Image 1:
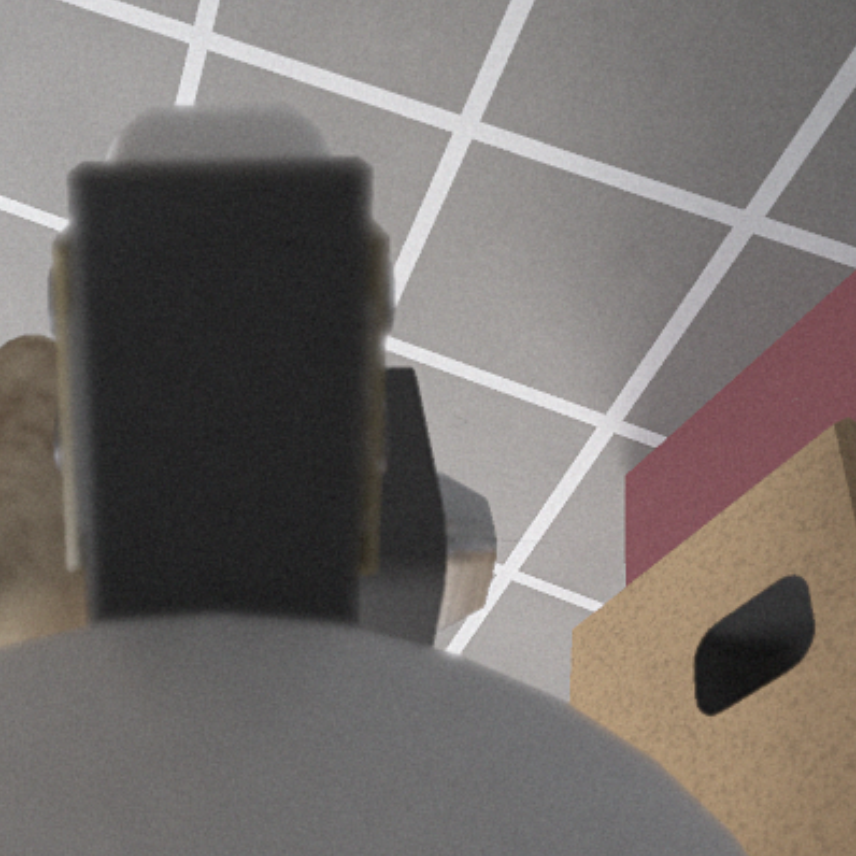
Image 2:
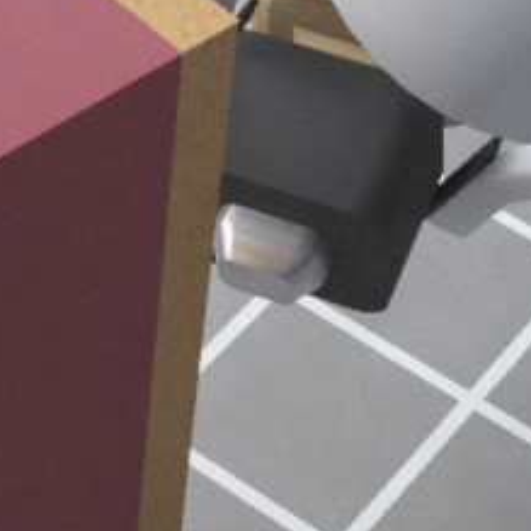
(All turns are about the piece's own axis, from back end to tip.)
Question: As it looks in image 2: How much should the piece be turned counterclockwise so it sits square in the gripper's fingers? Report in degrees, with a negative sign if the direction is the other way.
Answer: -25

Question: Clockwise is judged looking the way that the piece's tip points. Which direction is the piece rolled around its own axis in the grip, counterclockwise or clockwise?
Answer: clockwise

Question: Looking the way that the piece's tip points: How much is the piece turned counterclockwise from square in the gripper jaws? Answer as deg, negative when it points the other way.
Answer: -25
